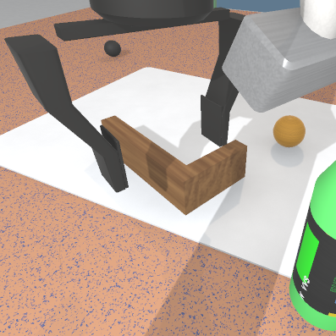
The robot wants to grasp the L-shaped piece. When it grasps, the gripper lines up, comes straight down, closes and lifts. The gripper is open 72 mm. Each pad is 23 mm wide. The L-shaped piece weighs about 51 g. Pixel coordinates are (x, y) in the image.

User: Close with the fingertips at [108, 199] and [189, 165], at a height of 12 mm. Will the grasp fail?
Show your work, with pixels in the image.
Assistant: Way in: clear.
The fingers overlap it by 22 mm from their tips.
Width at the pads: 14 mm
Once gripped, the pads press on it head-on.
Weight: about 51 g
Center of mass: [168, 163], 12 mm horizontally from the middle of where it's gripped
The pads can hold that.
Answer: No
